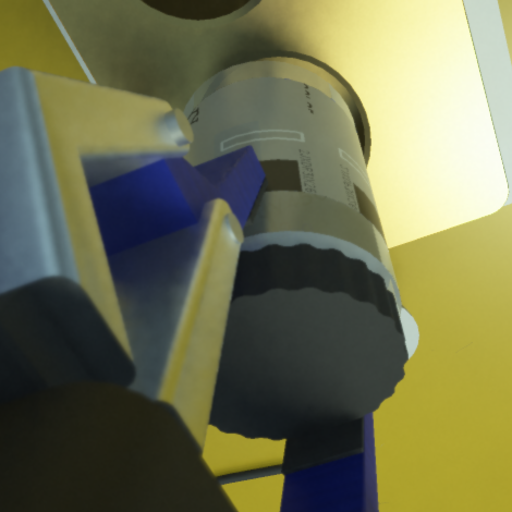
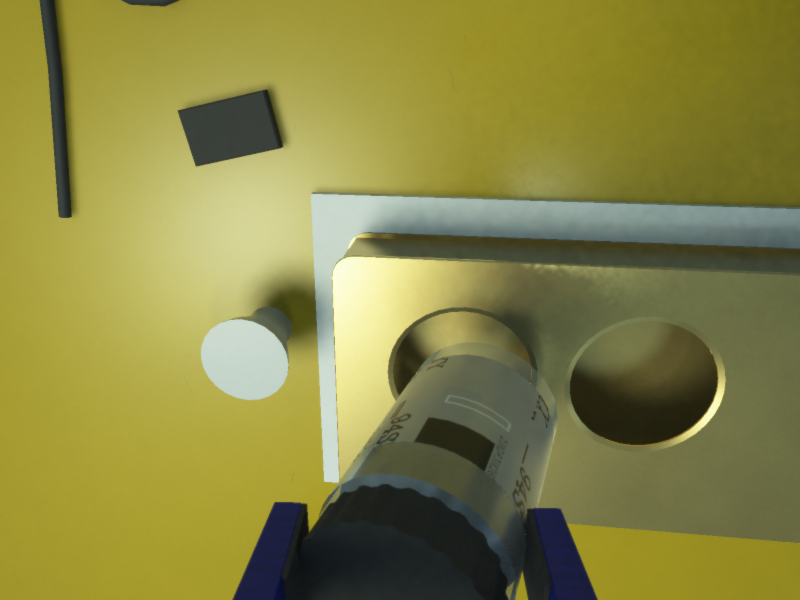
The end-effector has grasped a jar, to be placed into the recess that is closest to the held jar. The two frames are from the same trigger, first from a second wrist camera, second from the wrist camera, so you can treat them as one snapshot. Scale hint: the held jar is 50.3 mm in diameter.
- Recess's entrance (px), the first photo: (284, 143)
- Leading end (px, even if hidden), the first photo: (269, 142)
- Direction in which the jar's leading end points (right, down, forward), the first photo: [-0.16, -0.73, 0.67]
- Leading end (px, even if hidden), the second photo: (482, 406)
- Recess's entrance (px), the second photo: (461, 376)
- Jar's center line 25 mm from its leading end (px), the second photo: (463, 448)
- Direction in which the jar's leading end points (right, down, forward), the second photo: [0.36, -0.36, 0.86]
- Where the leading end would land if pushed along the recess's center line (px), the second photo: (481, 377)
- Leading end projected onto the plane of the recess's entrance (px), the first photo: (274, 121)

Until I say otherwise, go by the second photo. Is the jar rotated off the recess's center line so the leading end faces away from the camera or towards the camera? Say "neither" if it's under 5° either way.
neither

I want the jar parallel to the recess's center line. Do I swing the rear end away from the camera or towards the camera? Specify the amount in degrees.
1° towards

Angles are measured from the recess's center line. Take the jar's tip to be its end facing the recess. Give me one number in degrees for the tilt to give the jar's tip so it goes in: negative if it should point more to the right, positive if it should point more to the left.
+15°

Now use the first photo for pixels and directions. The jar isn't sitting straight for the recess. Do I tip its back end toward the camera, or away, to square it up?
Toward

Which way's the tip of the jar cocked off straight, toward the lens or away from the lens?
Toward
